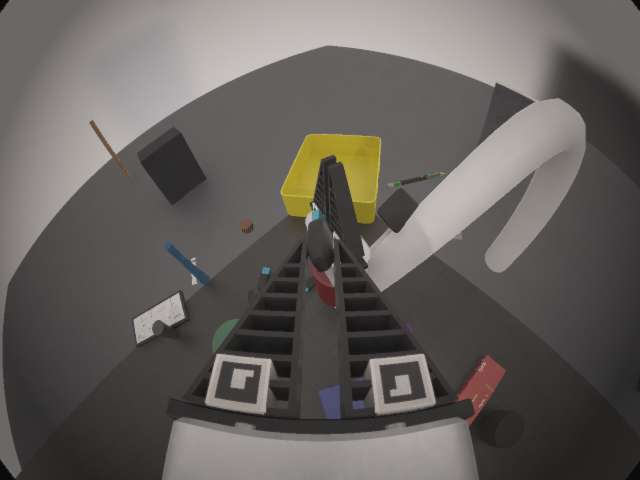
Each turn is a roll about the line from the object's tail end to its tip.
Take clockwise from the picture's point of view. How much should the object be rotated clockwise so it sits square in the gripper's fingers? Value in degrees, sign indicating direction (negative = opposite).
+27

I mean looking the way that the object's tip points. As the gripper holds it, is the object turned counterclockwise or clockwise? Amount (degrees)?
27 deg counterclockwise

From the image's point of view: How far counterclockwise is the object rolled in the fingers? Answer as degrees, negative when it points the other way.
+27
